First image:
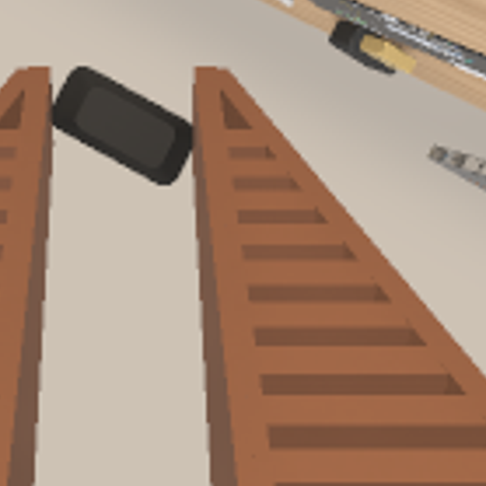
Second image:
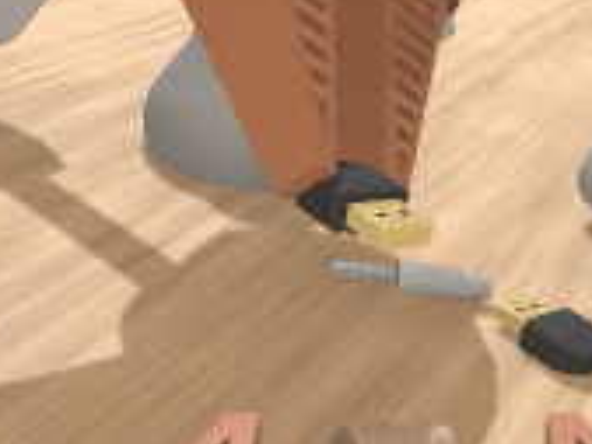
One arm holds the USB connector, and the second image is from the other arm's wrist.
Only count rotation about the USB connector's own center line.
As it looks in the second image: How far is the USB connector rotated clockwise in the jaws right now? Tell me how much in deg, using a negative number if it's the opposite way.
-28
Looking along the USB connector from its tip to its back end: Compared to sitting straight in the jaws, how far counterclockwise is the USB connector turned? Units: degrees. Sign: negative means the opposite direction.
+28
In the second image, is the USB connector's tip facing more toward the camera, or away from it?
Toward
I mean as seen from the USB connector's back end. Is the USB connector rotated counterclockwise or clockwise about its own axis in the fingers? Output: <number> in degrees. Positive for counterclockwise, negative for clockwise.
-28
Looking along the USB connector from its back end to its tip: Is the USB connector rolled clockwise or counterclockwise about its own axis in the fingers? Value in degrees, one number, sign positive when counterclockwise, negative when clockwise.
-28
